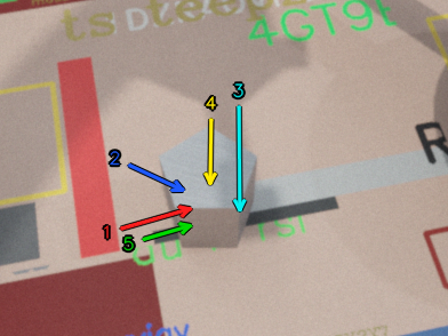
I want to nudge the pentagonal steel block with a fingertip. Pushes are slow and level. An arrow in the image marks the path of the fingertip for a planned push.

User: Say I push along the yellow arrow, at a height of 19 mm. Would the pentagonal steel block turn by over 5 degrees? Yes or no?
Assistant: No
